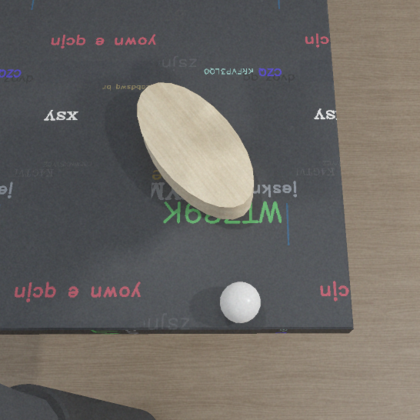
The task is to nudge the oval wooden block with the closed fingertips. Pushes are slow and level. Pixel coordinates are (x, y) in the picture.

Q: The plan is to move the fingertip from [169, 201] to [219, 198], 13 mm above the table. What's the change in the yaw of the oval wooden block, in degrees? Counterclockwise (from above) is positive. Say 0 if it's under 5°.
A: 19

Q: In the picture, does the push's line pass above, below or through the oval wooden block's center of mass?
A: Below it

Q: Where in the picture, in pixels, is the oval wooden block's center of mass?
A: [195, 149]

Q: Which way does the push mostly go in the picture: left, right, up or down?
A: right
